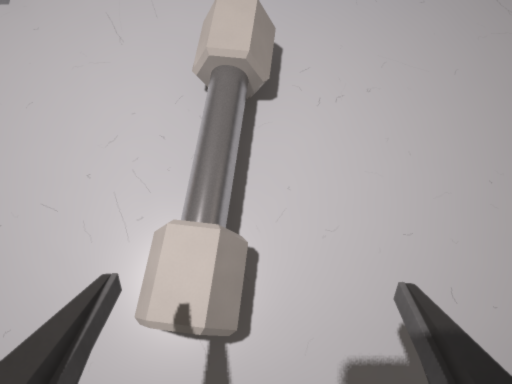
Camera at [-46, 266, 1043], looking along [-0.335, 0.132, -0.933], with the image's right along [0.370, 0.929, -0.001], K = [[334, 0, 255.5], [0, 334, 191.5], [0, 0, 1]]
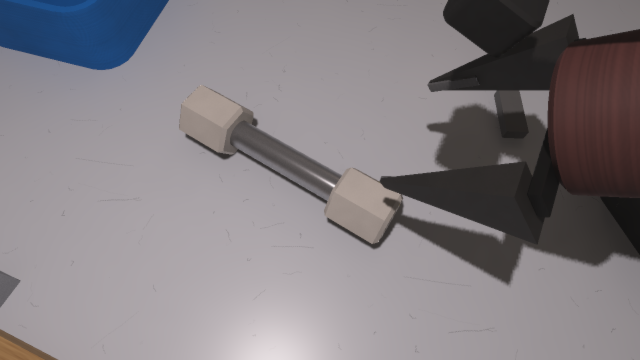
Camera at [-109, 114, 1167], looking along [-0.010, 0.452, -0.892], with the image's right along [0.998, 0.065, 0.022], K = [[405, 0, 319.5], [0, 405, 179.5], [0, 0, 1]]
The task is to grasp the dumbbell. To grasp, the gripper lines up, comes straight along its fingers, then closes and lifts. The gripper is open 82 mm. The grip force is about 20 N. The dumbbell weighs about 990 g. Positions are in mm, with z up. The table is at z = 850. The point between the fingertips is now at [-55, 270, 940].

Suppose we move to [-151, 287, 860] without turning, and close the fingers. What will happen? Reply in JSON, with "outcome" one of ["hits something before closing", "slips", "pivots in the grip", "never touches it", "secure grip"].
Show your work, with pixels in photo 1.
Open fingertips: [159, 139] and [290, 142]
Their height above the table: 10 mm
Way in: clear.
The fingers overlap it by 41 mm from their tips.
Width at the pads: 25 mm
Once gripped, the pads press on it head-on.
Weight: about 990 g
Center of mass: [217, 148]
The pads can hold that.
Answer: {"outcome": "secure grip"}
